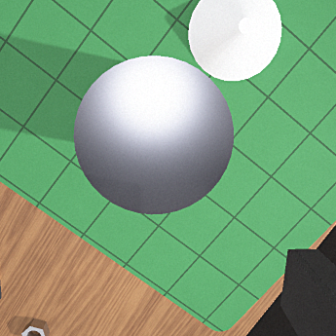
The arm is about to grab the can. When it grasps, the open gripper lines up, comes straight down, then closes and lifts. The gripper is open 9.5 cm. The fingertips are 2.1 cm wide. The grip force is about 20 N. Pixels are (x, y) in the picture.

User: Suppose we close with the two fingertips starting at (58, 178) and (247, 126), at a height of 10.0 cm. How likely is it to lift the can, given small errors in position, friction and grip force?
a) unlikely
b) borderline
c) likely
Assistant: c
